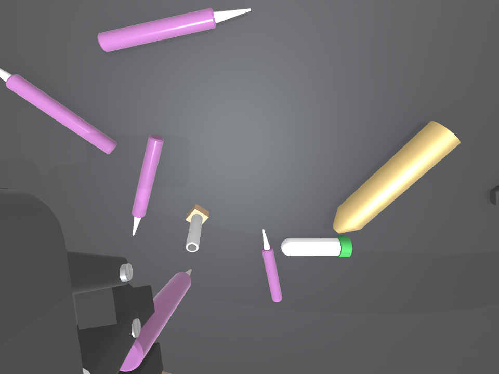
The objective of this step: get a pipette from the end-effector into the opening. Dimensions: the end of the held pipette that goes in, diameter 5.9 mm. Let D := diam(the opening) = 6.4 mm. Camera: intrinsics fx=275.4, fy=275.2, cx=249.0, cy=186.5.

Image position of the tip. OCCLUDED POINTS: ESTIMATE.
[190, 269]

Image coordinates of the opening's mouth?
[192, 247]

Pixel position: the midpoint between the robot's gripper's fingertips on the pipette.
[143, 329]

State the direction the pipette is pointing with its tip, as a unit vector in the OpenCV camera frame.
[0.00, 0.02, 1.00]

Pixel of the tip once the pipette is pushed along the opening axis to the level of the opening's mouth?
[194, 244]

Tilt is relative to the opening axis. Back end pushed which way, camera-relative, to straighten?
Away from the camera.

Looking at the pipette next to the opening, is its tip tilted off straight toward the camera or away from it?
Its tip is tilted off away from the camera.

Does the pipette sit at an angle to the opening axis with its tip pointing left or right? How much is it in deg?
Right, 10 degrees

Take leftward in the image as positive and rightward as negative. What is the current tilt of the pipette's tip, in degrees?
-10°

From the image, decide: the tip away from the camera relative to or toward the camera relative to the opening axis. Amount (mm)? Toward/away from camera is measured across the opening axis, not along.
Toward, 3 mm

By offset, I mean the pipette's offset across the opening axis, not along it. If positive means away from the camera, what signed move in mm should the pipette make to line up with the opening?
+3 mm
